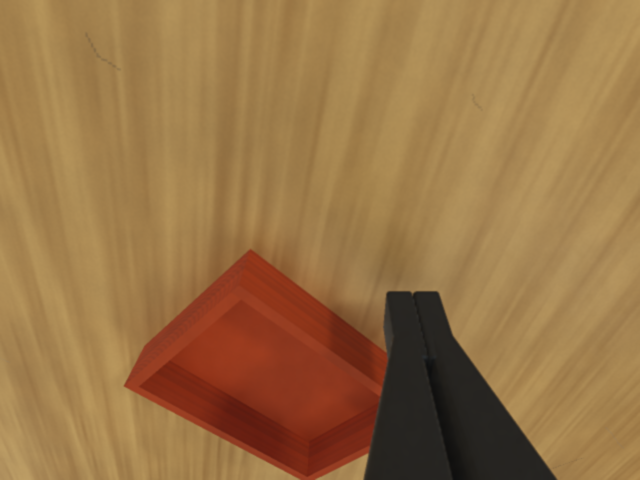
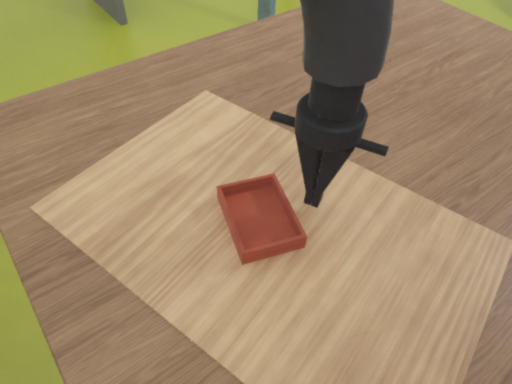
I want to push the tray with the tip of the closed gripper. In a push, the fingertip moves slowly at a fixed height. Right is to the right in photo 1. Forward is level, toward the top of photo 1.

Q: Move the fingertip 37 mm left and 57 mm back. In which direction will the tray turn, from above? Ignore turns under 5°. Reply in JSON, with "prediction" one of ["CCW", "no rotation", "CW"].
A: {"prediction": "CW"}
